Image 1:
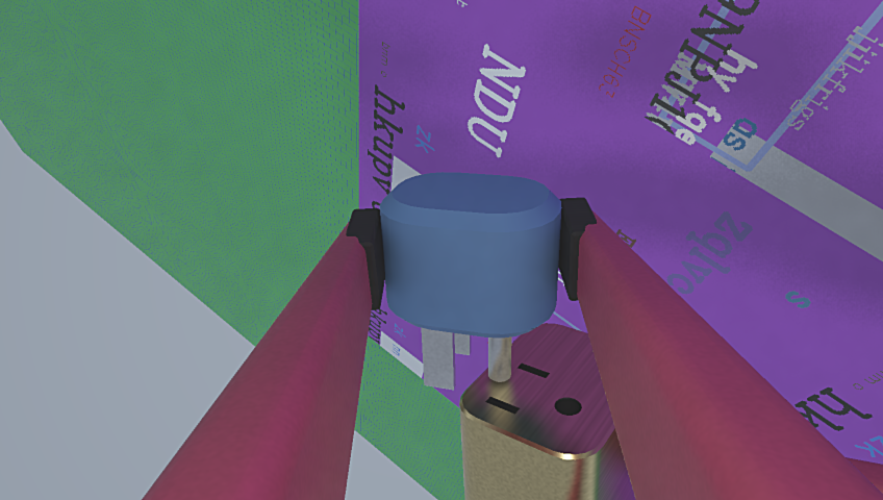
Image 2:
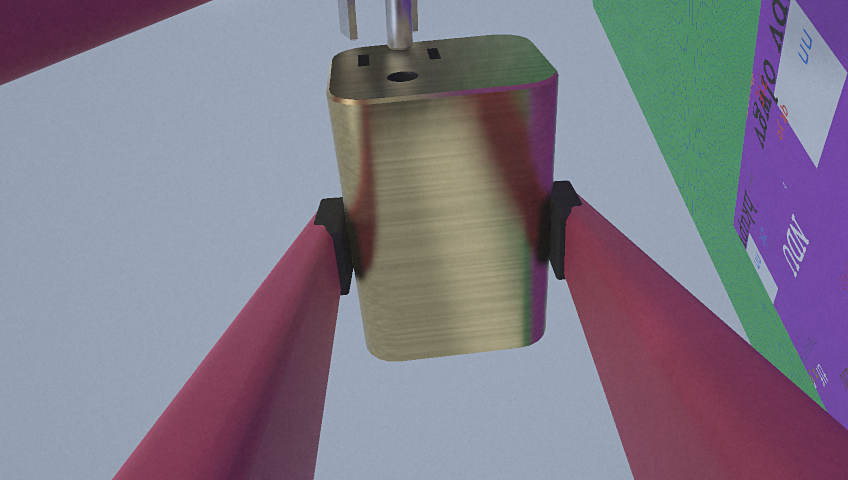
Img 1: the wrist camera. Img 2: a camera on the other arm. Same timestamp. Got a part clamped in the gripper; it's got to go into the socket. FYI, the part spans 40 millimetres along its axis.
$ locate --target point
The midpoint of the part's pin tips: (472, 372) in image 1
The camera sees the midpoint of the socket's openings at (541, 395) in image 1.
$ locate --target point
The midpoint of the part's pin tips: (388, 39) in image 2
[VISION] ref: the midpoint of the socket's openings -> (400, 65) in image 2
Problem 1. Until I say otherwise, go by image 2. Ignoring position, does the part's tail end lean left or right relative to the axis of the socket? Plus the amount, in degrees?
right, 3 deg

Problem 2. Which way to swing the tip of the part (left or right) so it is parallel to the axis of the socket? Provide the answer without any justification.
right

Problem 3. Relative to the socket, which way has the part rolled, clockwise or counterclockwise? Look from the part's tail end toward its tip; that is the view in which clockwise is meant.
counterclockwise

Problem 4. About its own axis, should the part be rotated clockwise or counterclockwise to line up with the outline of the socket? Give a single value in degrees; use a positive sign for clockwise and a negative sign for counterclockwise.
+19

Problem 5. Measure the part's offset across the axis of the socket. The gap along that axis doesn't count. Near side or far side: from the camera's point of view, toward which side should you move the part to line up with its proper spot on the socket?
Near side

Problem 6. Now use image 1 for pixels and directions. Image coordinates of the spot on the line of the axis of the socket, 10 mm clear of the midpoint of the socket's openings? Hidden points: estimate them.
(541, 355)

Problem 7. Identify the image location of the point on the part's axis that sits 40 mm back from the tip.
(469, 193)

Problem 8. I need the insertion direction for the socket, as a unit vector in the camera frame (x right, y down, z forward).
[0.06, 0.89, 0.46]

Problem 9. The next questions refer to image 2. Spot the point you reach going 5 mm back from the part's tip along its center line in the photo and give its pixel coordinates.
(387, 12)

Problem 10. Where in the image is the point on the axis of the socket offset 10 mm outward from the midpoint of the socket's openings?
(395, 5)

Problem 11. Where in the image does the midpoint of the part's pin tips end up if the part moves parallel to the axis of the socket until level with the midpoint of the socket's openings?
(388, 41)

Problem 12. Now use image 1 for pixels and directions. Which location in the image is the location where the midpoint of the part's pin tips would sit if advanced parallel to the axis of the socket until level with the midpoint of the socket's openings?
(472, 374)

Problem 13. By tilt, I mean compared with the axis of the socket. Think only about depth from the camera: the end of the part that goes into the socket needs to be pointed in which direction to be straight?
Away from the camera
